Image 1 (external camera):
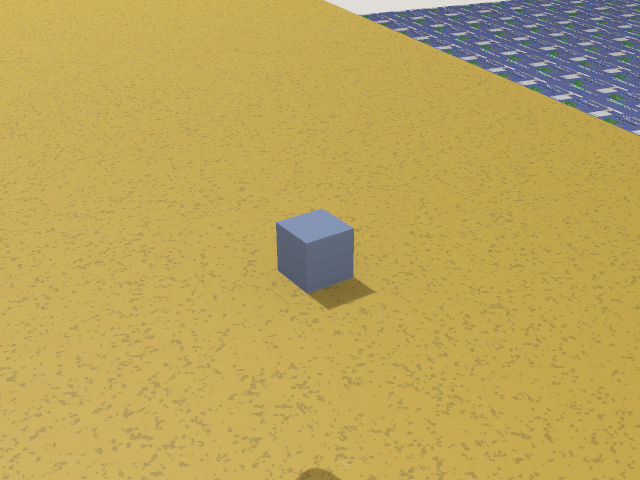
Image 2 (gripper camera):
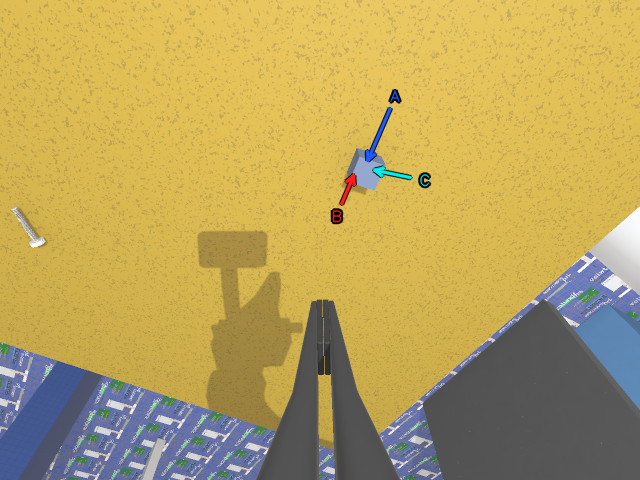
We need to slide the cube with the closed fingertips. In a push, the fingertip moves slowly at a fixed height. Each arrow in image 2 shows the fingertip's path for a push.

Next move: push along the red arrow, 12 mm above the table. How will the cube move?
It slides, and turns clockwise by about 30° (seen from above).
